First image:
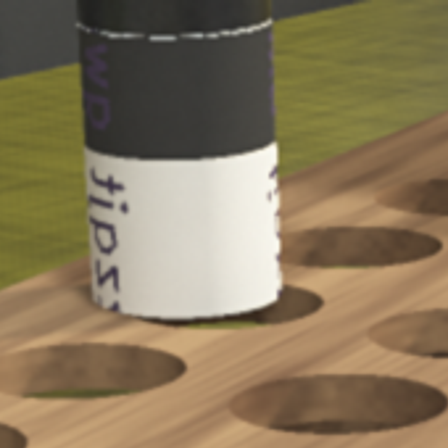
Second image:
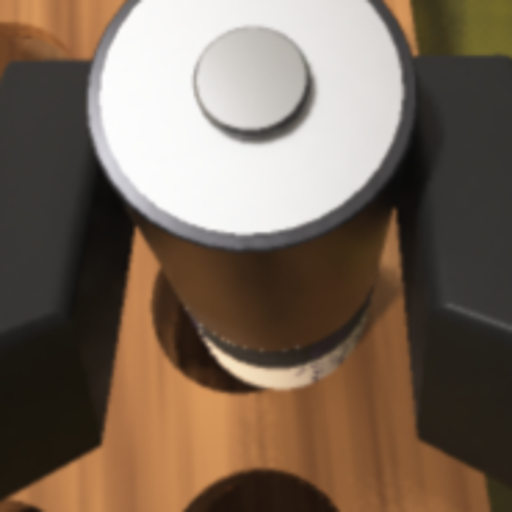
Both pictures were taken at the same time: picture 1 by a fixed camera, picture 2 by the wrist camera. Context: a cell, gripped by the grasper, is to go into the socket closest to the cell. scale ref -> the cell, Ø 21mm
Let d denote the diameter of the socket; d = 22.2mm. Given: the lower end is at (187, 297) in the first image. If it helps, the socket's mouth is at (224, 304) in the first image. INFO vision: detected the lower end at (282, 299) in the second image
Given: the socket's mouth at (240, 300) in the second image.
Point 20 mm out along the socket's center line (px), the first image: (217, 122)
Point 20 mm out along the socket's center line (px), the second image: (229, 264)
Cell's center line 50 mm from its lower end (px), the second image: (265, 179)
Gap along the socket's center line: 0 mm
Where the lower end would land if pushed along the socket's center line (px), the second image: (283, 300)
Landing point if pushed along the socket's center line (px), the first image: (187, 298)
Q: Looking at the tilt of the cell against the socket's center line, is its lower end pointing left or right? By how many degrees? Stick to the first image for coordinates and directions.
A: 0 degrees
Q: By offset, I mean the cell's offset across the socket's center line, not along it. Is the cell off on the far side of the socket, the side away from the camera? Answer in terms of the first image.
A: Yes
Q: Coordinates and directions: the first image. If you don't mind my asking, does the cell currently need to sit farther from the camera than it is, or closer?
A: closer
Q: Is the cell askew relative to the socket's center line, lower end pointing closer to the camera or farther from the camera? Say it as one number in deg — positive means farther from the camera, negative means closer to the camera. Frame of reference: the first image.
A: 0
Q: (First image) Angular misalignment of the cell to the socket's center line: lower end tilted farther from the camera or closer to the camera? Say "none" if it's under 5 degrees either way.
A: none
